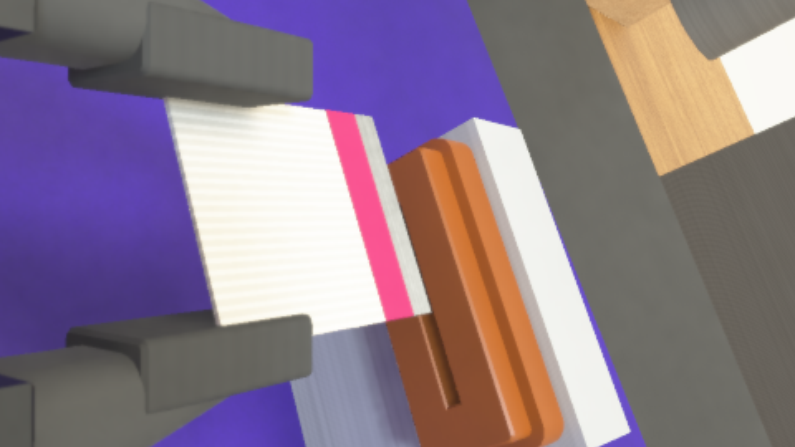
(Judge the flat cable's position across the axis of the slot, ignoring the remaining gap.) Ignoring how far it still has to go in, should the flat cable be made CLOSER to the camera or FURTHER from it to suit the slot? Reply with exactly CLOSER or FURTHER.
FURTHER

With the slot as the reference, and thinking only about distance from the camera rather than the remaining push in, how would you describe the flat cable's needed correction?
Further from the camera

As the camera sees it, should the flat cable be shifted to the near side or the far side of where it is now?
the far side

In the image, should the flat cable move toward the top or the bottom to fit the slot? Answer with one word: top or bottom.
bottom

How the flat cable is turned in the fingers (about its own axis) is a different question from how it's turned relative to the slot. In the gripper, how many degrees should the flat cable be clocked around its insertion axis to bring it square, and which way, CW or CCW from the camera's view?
20.8° CW

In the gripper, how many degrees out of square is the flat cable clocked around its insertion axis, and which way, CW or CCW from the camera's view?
20.8° CCW

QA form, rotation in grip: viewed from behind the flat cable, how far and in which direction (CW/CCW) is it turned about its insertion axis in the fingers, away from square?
20.8° CCW

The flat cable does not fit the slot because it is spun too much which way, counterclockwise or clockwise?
clockwise

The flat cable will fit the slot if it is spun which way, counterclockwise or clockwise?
counterclockwise

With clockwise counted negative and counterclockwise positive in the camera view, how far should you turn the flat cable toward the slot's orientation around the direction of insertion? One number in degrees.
+2.1°

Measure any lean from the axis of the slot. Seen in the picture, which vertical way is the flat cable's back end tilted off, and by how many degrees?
Down, 2.8°

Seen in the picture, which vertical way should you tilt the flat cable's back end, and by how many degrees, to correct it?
Up, 2.8°
